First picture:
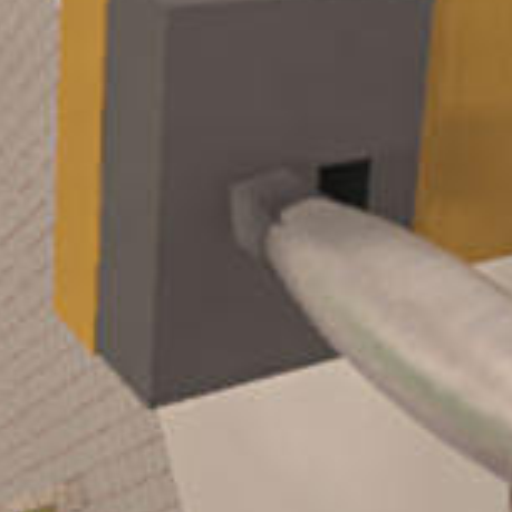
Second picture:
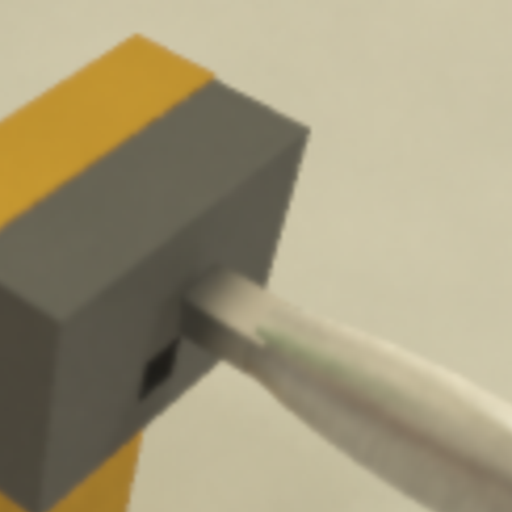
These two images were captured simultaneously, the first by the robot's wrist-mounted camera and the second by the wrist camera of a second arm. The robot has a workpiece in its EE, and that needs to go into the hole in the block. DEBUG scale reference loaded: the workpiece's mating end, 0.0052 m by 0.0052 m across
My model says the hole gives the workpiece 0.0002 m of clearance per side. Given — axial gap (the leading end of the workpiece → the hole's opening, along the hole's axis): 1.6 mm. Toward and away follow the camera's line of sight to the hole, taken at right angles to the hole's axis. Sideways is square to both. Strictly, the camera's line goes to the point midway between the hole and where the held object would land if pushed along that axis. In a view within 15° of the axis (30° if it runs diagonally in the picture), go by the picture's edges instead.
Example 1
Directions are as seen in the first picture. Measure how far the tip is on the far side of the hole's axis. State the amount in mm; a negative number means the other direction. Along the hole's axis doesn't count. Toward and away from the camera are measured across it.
-8.3

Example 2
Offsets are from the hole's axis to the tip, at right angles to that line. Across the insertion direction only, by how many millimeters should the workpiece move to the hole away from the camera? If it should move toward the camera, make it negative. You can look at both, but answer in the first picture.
+8.3 mm

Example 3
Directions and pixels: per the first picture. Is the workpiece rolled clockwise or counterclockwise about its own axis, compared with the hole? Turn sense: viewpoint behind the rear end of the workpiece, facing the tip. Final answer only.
counterclockwise

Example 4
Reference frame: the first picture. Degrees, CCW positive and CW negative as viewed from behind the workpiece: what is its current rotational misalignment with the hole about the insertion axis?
9.3°

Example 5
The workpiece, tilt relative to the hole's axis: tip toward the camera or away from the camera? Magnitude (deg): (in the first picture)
away, 0.7°
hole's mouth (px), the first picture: (343,190)
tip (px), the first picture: (258,202)
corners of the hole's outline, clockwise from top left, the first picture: (319,166), (371,158), (366,214), (314,224)
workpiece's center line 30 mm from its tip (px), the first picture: (470,361)
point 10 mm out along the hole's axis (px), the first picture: (407,232)
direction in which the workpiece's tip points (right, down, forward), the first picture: [-0.60, -0.26, 0.76]
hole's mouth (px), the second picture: (159,369)
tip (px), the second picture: (196,297)
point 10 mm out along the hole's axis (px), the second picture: (242,422)
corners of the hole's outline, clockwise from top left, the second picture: (145,364), (180,334), (171,374), (137,403)
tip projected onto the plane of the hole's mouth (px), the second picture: (182,289)
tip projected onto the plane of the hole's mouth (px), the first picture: (249,195)
